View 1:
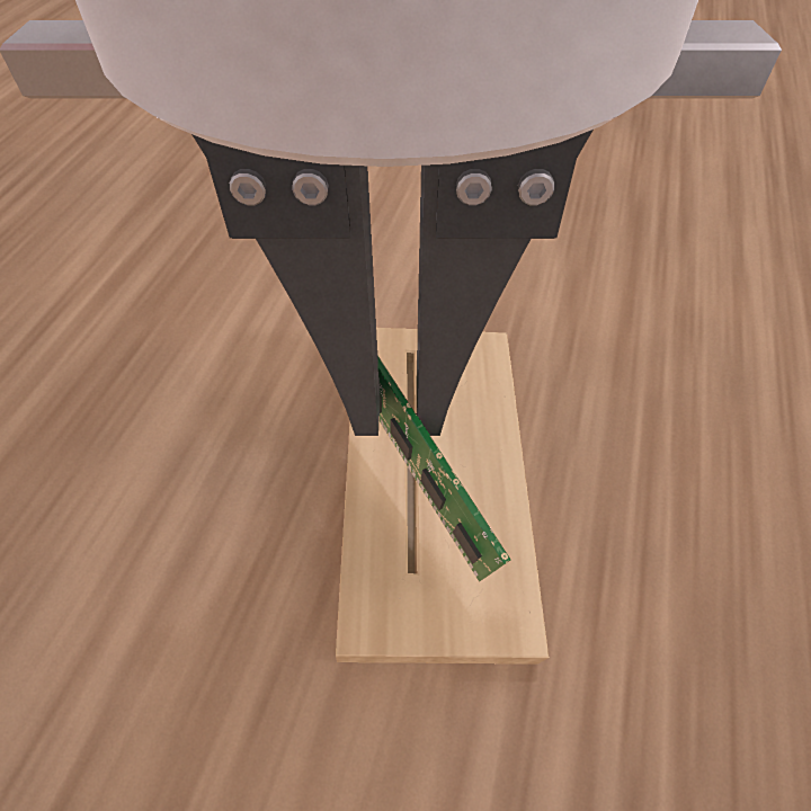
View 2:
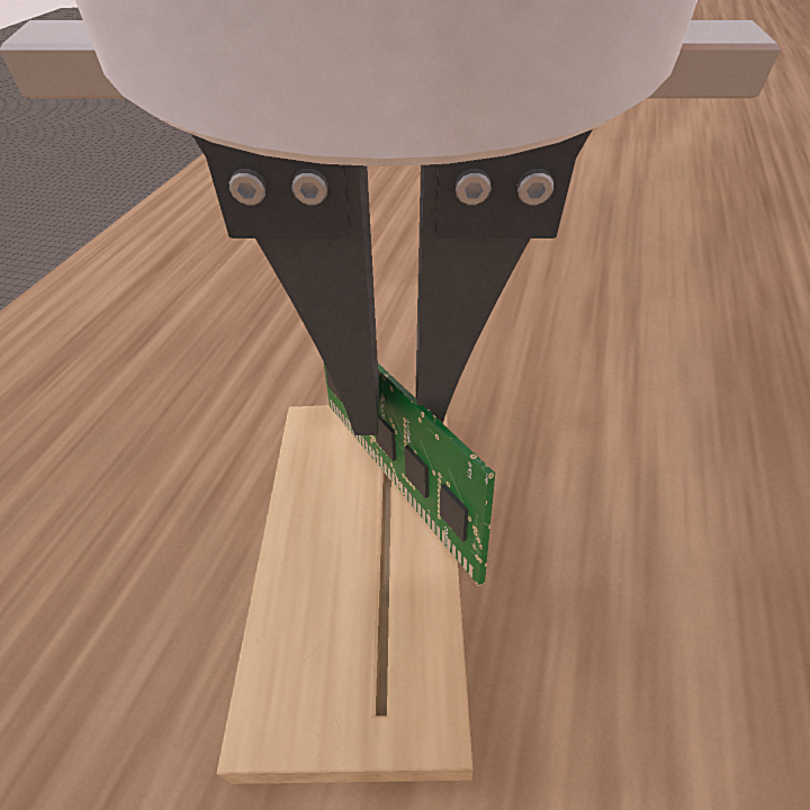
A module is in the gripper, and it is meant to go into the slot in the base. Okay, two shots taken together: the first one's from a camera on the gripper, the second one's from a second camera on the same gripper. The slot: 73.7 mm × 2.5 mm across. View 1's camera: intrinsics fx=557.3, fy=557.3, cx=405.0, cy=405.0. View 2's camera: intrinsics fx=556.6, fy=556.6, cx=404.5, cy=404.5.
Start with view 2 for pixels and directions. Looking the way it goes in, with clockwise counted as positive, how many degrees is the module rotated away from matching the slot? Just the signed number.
-31

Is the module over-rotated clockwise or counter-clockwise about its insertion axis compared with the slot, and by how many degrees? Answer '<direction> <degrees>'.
counter-clockwise 31

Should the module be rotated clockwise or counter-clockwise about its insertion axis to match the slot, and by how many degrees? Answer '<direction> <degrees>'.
clockwise 31

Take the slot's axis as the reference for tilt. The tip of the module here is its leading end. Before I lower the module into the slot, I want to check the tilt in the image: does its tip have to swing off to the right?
Yes

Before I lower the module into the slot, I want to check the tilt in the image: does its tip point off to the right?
No

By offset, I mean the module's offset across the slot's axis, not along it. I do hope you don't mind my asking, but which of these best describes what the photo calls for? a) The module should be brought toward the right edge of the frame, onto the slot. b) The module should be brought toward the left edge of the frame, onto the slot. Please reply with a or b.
b

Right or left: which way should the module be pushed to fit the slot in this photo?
It should be pushed to the left.

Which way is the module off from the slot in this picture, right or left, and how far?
Right, 5.4 mm

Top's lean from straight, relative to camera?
9° away from the camera.

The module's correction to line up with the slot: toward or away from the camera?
Toward

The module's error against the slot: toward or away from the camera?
Away

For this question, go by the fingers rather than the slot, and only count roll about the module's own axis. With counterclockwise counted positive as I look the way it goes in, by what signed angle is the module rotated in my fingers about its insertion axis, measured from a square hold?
31°

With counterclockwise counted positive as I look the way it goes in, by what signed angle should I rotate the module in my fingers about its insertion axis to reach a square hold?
-31°

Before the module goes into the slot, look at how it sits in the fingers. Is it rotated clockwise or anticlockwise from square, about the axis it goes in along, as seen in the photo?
It's rotated anticlockwise from square.
